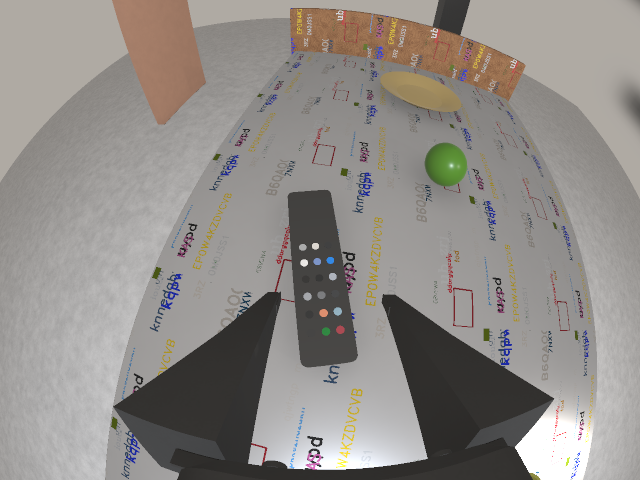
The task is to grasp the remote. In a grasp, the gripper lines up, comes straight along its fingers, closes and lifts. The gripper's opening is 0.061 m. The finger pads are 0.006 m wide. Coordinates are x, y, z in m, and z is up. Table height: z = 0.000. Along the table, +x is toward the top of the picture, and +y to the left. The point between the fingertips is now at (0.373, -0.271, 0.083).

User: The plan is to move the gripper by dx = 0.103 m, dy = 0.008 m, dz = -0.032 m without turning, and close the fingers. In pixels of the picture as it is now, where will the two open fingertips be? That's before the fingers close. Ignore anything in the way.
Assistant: (284, 194) and (351, 197)

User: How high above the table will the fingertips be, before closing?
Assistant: 0.051 m

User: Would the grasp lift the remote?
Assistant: No

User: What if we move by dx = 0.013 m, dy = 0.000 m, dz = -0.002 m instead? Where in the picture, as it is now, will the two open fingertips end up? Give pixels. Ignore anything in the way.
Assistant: (282, 276) and (379, 279)

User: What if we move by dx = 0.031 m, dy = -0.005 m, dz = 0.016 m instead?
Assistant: (290, 238) and (392, 241)

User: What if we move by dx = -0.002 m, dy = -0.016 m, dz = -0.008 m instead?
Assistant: (307, 302) and (402, 303)

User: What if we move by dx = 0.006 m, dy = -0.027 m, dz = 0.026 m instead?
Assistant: (329, 271) and (438, 272)

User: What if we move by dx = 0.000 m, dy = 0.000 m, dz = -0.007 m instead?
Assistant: (282, 299) and (379, 301)

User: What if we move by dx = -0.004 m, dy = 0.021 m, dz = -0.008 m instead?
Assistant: (249, 304) and (346, 308)

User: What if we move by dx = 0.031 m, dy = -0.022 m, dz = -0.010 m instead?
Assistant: (317, 257) and (403, 259)

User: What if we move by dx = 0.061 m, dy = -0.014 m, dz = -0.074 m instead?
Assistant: (308, 257) and (371, 259)
